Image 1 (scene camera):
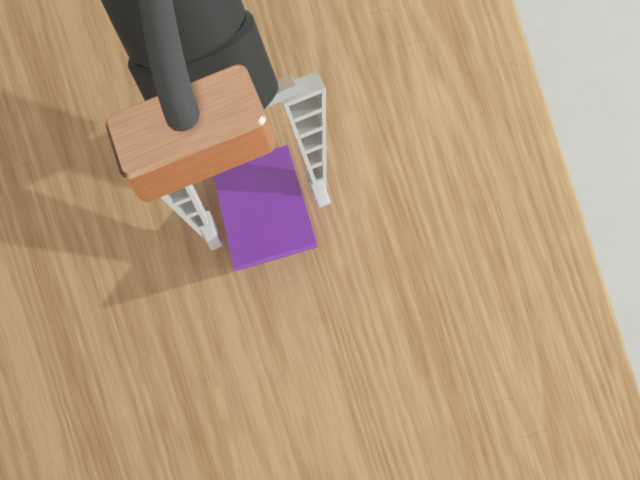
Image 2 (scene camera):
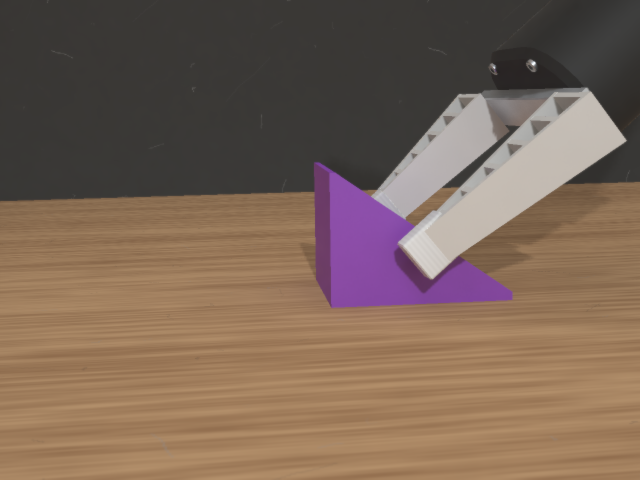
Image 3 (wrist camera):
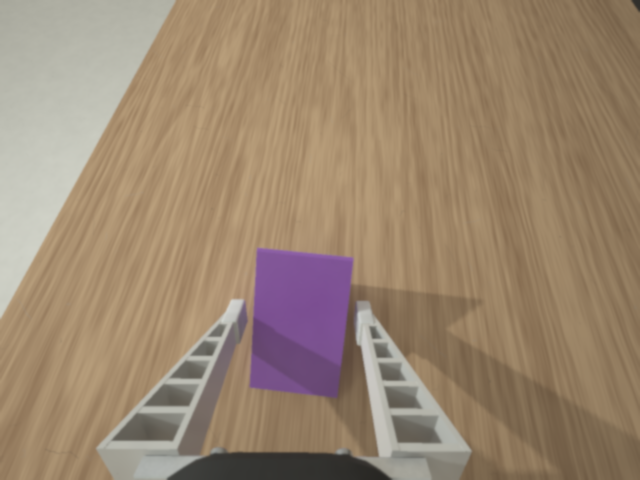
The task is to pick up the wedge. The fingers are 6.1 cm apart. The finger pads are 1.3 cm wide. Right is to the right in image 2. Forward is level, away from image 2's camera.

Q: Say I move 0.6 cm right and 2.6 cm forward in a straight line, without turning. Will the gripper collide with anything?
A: Yes.
